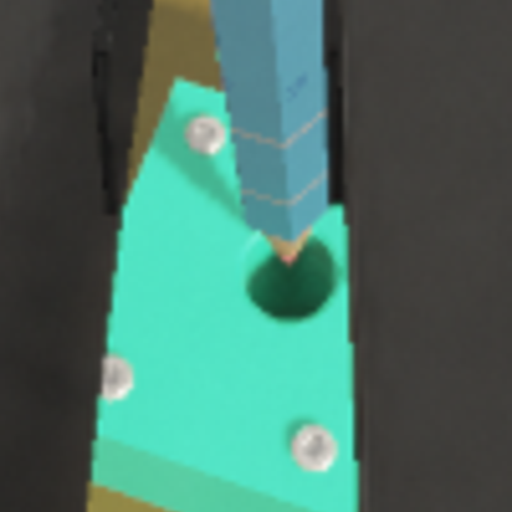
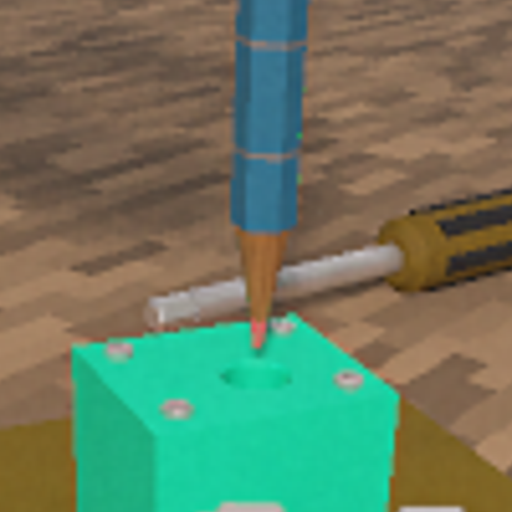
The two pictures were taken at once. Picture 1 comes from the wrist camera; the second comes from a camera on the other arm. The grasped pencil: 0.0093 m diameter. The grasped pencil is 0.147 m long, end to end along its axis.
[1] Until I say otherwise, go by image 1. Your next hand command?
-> It's lined up and straight, so push it straight in.
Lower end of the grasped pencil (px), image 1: [288, 258]
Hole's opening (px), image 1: [289, 271]
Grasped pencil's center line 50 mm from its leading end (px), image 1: [270, 62]
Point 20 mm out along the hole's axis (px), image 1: [282, 208]
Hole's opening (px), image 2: [255, 374]
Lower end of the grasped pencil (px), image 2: [257, 348]
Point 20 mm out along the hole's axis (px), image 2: [261, 244]
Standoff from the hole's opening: 0.42 cm
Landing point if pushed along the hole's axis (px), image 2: [256, 374]
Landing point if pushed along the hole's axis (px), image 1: [290, 270]
